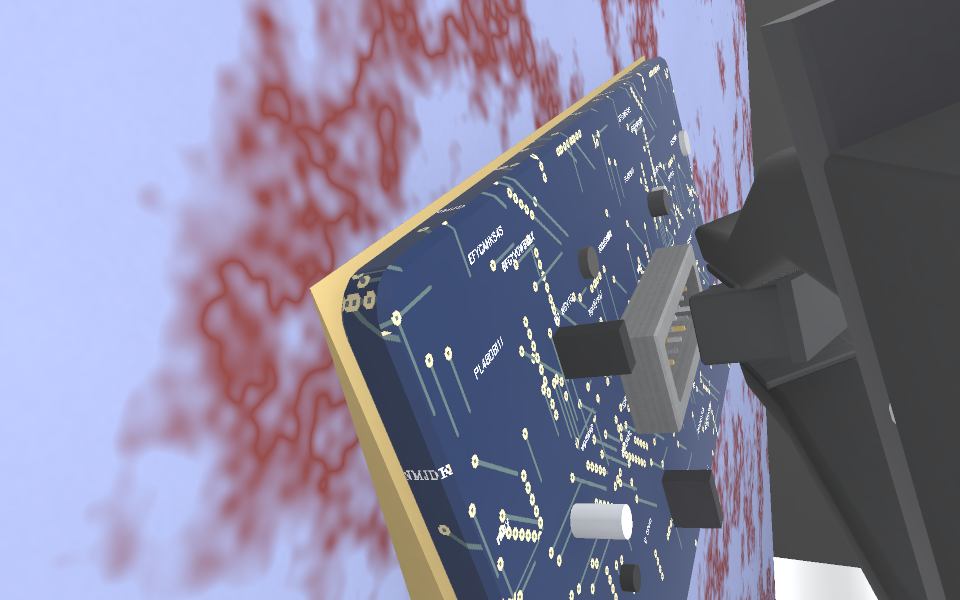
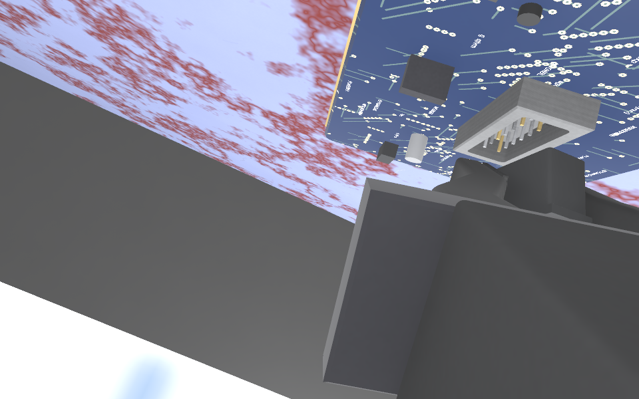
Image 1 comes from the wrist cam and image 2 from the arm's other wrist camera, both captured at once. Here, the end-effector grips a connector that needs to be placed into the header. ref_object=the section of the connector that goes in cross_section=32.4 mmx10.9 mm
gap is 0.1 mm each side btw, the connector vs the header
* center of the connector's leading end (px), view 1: (732, 311)
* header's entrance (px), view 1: (687, 327)
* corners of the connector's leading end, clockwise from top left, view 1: (686, 297), (758, 266), (769, 323), (701, 367)
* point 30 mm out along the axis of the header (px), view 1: (882, 305)
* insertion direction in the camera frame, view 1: [-0.87, 0.13, 0.48]
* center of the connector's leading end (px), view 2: (512, 175)
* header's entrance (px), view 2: (511, 142)
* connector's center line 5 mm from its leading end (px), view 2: (511, 193)
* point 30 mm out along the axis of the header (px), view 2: (483, 257)
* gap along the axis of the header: 8.1 mm
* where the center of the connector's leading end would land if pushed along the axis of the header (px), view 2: (519, 145)
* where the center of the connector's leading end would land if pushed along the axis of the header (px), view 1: (684, 317)

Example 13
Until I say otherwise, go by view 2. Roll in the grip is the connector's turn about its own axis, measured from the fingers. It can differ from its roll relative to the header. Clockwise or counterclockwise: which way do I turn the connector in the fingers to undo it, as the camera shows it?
counterclockwise

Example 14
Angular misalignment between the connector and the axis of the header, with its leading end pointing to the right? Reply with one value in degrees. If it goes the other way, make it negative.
-10

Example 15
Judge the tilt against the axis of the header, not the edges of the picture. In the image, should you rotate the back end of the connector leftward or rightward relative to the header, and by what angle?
Leftward, 10°

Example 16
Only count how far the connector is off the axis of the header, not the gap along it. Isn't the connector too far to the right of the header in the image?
Yes

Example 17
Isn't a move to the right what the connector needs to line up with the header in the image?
No

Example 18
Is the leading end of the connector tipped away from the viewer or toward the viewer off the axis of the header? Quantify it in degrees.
away, 8 degrees

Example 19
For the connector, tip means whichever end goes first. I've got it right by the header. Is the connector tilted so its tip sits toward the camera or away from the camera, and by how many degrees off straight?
Tip away from the camera, 8°

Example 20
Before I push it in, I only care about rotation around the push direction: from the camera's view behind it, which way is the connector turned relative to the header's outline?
Clockwise

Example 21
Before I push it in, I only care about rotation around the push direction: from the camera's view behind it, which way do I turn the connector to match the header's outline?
Counterclockwise

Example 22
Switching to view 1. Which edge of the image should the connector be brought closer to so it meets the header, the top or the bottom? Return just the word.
bottom

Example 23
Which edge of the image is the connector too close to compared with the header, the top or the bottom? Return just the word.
top
